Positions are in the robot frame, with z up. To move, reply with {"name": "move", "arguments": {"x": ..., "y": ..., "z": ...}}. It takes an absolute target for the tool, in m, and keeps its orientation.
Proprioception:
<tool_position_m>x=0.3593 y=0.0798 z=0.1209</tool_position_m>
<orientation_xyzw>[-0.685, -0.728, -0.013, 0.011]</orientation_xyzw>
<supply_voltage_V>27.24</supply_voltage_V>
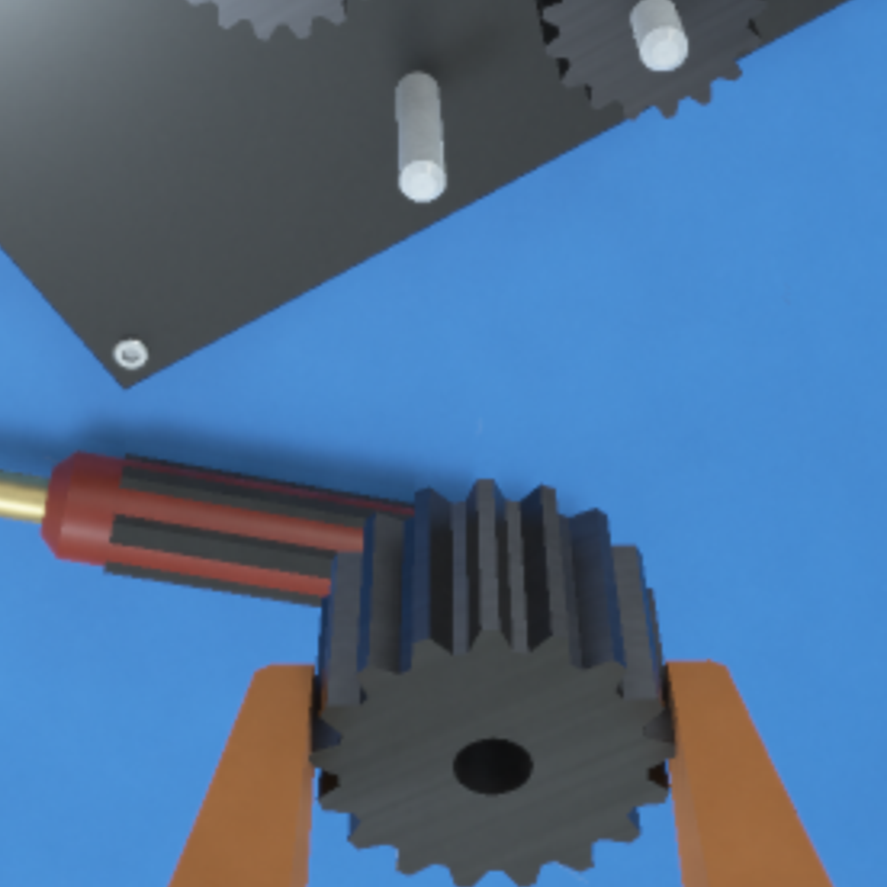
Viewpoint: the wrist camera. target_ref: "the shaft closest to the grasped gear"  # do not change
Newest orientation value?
[-0.685, -0.728, -0.013, 0.011]

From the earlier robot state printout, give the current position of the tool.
x=0.3593 y=0.0798 z=0.1209

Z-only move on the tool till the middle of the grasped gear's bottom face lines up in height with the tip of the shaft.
{"name": "move", "arguments": {"x": 0.3593, "y": 0.0798, "z": 0.0403}}

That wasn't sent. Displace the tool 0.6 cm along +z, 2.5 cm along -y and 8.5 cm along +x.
{"name": "move", "arguments": {"x": 0.4443, "y": 0.0548, "z": 0.1269}}
